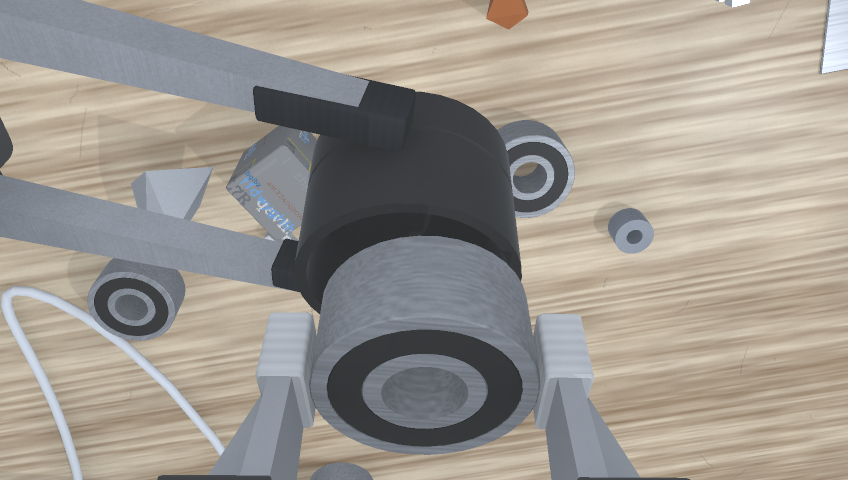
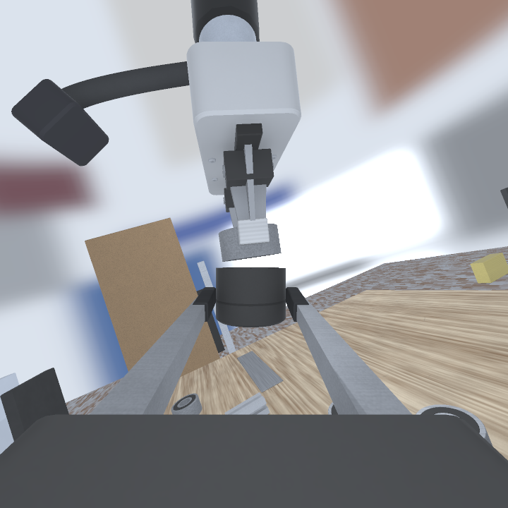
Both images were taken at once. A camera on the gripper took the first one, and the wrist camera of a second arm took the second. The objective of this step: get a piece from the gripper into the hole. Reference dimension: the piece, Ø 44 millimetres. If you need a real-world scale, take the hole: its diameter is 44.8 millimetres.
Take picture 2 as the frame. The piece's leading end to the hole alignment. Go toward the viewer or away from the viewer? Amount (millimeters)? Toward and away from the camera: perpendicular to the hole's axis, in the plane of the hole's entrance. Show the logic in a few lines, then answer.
Picture 2: leading end at (251, 257), hole at (250, 267)
Picture 1: leading end at (424, 312), hole at (408, 281)
Let g be the gap along the axis, d the offset away from picture 2's camera, and s the offset to the right in picture 2
s ≈ 0.8 mm
In picture 2 it looks 7.6 mm out along the axis: 1.0 g + 0.01 d = 7.6
In picture 1 it looks 3.7 mm across the axis (right is positive): 1.0 d - 0.08 s = 3.7
Solving: g = 7.6 mm, d = 3.8 mm
Answer: 3.8 mm toward

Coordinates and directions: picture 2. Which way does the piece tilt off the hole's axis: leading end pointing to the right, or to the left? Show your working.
Leading end at (251, 257)
10 mm back along its center line: (249, 244)
If it were straight, that would be at (251, 244)
The difference has a component of 1.9 px to the left
At about 1.34 px/mm, that's 1.9 / 1.34 = 1.4 mm
Its rear end leans asin(1.4 / 10) = 8° that way, so its leading end points to the right
Answer: Right

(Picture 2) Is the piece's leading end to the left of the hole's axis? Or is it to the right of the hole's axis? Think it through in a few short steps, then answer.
Leading end at (251, 257), hole at (250, 267)
Gap along the axis ≈ 7.6 mm
Pushed straight in, it lands at (251, 267)
Its miss has a component of 1.1 px to the right
Scale that way ≈ 1.36 px/mm
Offset = 1.1 / 1.36 = 0.8 mm
Answer: Right

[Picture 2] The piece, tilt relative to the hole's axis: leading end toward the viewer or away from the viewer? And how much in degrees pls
1° away
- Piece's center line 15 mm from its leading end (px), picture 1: (424, 369)
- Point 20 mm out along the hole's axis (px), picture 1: (406, 360)
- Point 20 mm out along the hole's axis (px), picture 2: (250, 240)
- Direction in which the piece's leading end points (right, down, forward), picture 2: [0.14, 0.99, -0.02]
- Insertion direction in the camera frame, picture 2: [0.00, 1.00, -0.03]
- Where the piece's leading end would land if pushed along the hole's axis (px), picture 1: (424, 284)
